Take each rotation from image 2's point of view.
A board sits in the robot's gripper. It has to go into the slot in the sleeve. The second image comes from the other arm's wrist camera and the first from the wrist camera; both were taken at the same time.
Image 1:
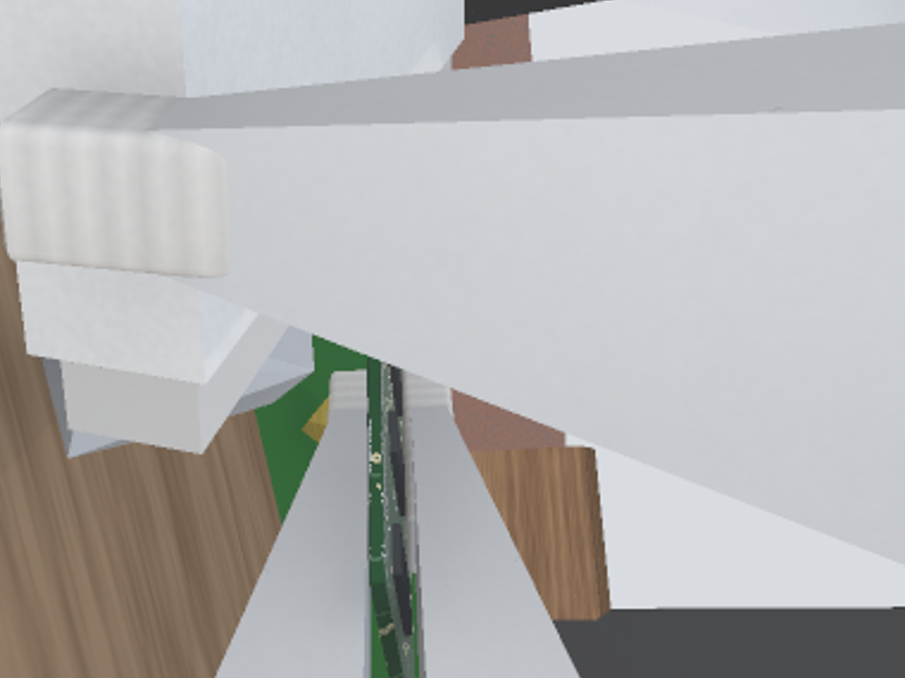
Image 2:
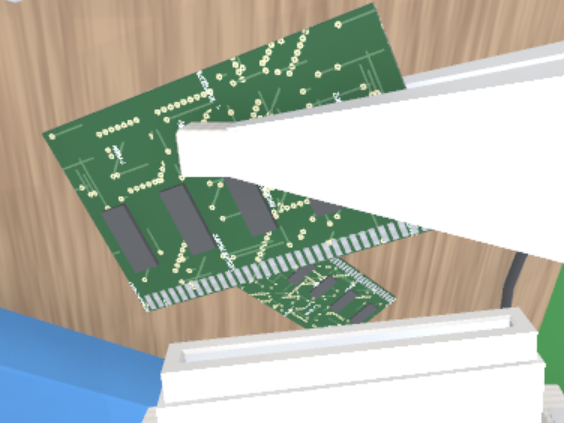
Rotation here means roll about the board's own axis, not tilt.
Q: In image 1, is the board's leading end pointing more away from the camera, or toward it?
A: toward

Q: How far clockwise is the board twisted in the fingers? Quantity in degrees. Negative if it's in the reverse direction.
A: +1
